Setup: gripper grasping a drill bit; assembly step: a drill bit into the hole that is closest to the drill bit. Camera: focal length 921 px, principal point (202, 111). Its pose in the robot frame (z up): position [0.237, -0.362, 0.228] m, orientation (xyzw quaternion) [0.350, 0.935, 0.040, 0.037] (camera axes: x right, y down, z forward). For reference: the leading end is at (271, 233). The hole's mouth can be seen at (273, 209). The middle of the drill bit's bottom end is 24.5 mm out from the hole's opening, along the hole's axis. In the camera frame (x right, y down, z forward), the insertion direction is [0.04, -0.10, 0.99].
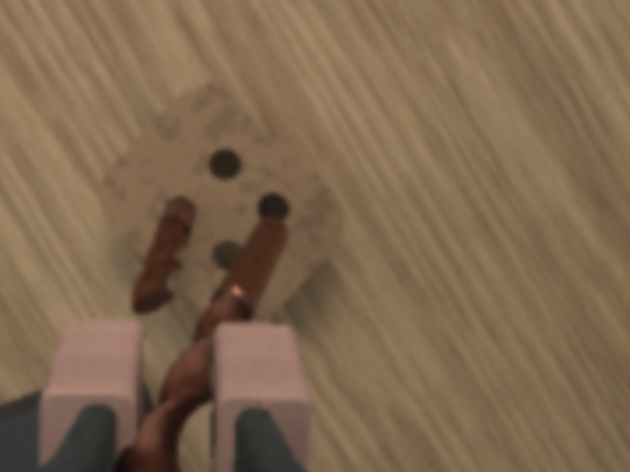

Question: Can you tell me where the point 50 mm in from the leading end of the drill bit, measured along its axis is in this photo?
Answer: (215, 339)

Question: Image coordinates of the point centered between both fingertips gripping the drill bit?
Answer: (177, 382)

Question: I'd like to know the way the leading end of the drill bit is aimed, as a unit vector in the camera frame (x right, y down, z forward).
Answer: [0.23, -0.18, 0.95]

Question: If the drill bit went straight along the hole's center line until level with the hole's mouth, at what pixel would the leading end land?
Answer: (268, 207)

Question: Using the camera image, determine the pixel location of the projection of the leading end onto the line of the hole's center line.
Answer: (277, 234)

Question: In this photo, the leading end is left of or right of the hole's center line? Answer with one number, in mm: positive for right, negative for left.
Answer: -1

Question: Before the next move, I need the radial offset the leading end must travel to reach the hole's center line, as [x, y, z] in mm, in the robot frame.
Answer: [-0.7, 1.0, 0.0]

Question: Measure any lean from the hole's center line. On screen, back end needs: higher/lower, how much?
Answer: Higher, 5°

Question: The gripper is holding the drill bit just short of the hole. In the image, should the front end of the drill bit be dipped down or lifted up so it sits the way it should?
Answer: down

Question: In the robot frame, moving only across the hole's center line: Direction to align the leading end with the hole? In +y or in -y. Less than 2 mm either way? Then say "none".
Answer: none
